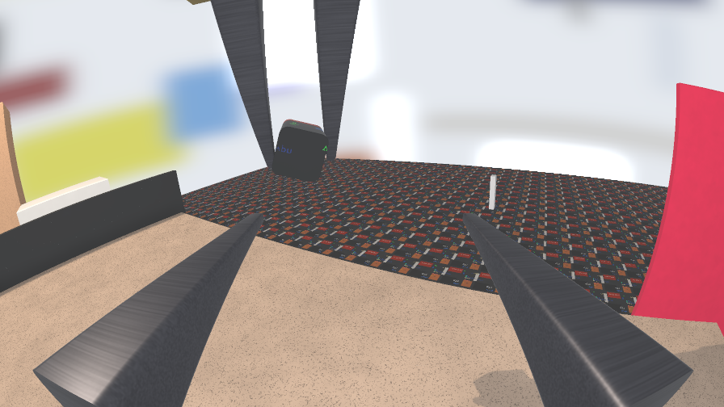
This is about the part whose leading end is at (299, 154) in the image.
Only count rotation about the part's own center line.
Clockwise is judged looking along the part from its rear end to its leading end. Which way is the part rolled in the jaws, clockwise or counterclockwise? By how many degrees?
20° counterclockwise
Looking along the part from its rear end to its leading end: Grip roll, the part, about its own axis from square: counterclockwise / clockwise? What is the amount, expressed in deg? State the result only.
20° counterclockwise
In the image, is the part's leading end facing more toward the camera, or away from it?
Toward
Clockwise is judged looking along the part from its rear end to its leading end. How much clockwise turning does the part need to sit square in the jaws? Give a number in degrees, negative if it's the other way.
20
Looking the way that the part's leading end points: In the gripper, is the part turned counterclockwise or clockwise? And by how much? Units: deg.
20° counterclockwise
